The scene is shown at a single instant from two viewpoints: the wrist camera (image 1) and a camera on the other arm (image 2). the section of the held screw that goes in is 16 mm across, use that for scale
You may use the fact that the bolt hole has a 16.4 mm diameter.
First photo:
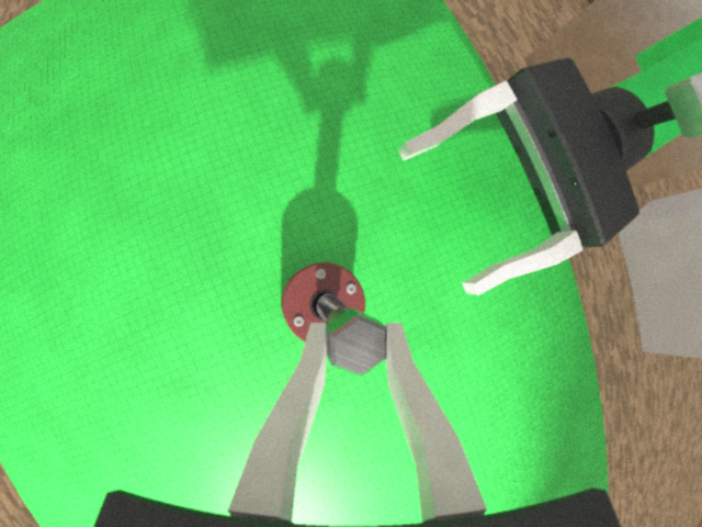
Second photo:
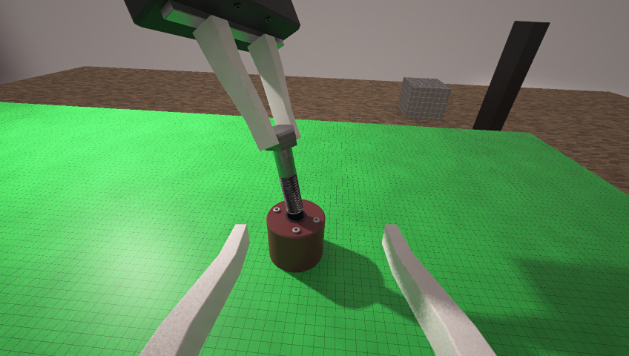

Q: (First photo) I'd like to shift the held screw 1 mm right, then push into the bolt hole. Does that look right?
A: Not yet. That move goes the wrong way. Tilt the held screw's tail end 11° up in the image, pivoting on its tip. Move the held screw 1 mm left. Then push it straight in.

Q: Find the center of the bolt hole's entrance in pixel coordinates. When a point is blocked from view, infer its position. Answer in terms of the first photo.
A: [325, 305]

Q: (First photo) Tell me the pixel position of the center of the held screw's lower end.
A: [329, 305]

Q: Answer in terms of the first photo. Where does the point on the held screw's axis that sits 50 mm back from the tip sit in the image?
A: [346, 329]

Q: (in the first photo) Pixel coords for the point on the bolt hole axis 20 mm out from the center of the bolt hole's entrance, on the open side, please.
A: [330, 306]

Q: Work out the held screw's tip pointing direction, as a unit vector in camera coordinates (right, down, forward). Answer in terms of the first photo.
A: [-0.23, -0.11, 0.97]

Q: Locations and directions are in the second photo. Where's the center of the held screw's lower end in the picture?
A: [295, 209]

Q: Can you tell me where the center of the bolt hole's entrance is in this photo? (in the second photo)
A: [295, 214]

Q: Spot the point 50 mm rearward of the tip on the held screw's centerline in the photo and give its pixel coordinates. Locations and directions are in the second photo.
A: [284, 160]

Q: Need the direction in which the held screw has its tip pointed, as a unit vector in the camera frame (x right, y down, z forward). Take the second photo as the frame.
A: [0.14, 0.87, 0.48]

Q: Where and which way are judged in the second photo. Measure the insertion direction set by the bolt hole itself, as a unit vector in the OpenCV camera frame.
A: [-0.03, 0.84, 0.55]

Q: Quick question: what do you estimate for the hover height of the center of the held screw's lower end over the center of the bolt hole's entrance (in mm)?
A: 7 mm

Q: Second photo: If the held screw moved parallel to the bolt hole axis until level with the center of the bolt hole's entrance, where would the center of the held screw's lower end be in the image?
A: [295, 215]

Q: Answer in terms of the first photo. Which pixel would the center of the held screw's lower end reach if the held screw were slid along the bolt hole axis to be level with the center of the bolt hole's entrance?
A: [327, 305]

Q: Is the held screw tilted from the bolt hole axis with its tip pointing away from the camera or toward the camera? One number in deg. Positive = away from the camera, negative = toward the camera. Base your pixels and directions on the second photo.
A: -5

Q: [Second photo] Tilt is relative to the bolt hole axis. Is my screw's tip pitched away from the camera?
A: No.
